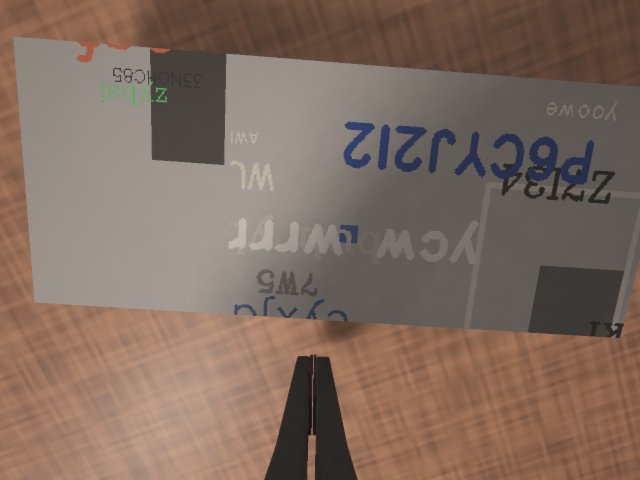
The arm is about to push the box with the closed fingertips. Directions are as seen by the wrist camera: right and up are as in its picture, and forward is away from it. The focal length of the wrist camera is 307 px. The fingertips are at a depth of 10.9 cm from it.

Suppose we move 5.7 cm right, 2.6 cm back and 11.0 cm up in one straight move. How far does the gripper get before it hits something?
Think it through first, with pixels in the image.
Path of the gripper's tip: (313, 372) to (521, 4)
Height above the table: 1.4 cm to 2.3 cm
After 2.4 cm, a finger hits the box at (360, 298).
Answer: About 2.4 cm
